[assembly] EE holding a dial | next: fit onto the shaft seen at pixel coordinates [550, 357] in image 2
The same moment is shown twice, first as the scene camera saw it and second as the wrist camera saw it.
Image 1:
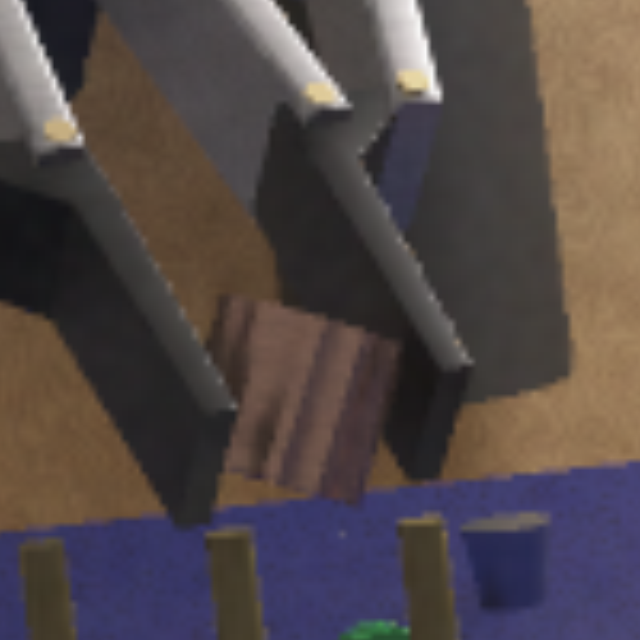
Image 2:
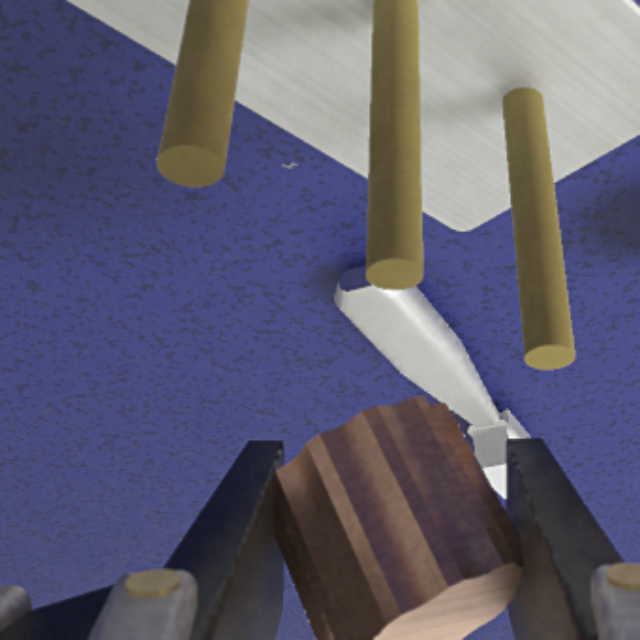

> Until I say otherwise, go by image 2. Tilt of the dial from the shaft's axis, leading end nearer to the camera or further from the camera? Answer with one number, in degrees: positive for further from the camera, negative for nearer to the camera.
-2

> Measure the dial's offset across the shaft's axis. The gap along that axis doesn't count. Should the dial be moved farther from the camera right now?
No

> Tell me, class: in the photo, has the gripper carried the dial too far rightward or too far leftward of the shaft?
It has carried it too far leftward.

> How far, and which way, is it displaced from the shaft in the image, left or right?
25.9 mm left

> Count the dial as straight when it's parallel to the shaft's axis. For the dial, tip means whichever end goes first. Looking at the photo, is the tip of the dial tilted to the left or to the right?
To the left.

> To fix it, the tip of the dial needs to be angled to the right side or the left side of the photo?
It needs to be angled to the right side.
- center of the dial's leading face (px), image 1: x=266, y=480
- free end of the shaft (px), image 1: x=420, y=521
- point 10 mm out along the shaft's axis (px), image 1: x=412, y=452
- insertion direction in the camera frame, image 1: [0.10, 0.99, 0.14]
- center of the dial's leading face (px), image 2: x=359, y=459
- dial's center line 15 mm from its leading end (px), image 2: x=409, y=565
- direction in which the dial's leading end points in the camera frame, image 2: [-0.46, -0.68, 0.57]
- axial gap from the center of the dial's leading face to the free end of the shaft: 11.2 mm
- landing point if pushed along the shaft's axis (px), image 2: x=361, y=380
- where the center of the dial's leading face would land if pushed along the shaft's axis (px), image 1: x=276, y=559

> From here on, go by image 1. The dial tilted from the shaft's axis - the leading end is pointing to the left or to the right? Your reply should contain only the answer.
left

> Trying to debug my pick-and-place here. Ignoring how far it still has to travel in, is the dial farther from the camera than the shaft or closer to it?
Closer
